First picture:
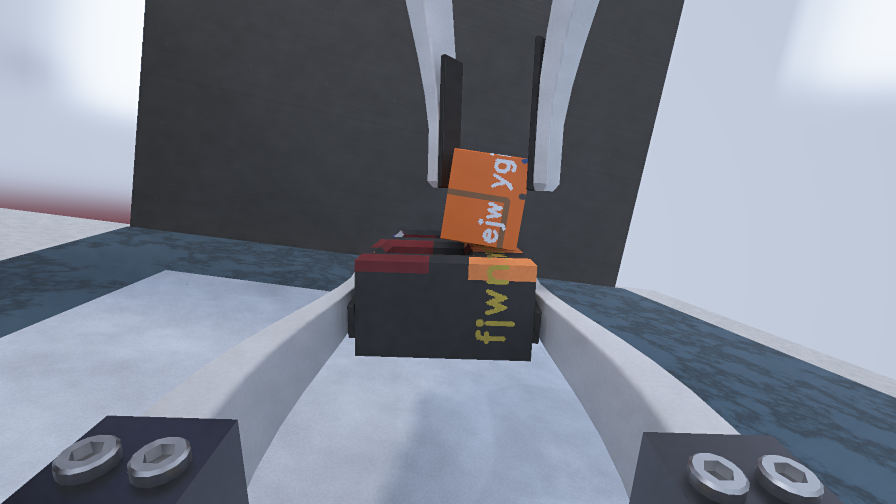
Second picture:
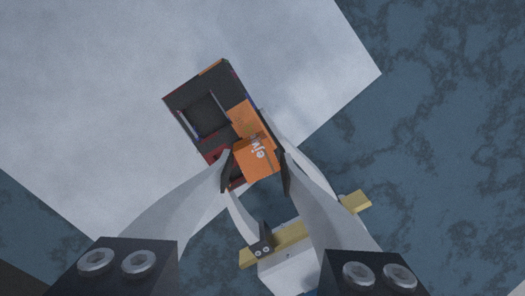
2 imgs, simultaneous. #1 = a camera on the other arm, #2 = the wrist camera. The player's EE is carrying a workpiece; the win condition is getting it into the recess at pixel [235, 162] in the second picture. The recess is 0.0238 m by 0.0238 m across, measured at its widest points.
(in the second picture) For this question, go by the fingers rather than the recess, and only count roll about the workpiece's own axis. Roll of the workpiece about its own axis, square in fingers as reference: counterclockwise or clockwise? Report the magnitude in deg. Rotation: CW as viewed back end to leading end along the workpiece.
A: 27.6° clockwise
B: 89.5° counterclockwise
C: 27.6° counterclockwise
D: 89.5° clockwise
C
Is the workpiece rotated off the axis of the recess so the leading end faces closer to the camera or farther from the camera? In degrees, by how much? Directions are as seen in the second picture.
Farther, 5.5°
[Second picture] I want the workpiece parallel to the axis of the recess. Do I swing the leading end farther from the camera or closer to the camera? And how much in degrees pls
Closer, 5.5°
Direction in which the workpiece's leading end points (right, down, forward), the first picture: [-0.16, 0.98, 0.13]
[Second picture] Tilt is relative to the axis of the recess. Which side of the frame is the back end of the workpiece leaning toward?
Right
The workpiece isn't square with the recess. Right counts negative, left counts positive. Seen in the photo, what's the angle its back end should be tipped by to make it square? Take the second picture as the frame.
4.6°
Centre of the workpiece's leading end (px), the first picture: (479, 241)
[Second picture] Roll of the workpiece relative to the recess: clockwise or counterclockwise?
Clockwise
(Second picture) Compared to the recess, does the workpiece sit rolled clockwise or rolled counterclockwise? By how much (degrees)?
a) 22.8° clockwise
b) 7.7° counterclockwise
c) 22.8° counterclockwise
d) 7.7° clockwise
d
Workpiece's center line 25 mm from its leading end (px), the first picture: (493, 159)
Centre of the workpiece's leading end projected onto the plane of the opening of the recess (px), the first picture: (479, 248)
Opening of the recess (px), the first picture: (426, 247)
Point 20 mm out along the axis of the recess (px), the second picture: (232, 174)
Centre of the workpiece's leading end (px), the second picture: (254, 150)
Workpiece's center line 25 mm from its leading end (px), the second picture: (257, 161)
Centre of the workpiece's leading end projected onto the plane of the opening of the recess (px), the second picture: (254, 149)
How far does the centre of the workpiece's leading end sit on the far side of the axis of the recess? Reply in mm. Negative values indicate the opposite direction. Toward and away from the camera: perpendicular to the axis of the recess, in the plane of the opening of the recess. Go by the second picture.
-11.9
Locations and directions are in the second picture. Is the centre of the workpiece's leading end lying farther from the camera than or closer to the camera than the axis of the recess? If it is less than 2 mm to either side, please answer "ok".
Closer
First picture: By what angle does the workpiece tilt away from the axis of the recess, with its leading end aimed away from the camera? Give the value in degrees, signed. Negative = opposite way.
-1.0
